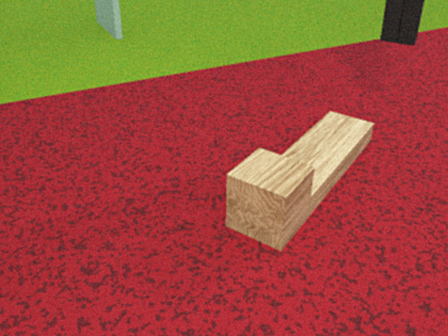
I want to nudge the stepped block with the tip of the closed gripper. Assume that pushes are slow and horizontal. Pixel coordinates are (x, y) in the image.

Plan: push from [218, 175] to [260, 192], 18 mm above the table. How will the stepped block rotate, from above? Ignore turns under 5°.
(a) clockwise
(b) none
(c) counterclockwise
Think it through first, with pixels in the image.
In the image, it goes mostly right.
The center of mass is at [302, 171]. Projected to the push's height, it's at [302, 165].
The push's line passes below the center of mass.
Pushing right, below the center of mass, turns it counterclockwise.
Answer: c
